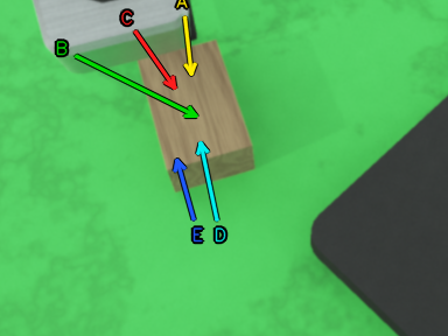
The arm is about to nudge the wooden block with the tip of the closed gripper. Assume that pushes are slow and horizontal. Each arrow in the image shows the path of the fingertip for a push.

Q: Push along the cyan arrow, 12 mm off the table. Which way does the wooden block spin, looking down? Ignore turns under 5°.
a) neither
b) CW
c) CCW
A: a

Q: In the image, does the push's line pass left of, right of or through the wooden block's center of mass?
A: Through it

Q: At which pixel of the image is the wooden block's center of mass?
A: (196, 114)

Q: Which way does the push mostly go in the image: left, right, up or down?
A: up

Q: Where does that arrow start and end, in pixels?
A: From (216, 219) to (200, 143)
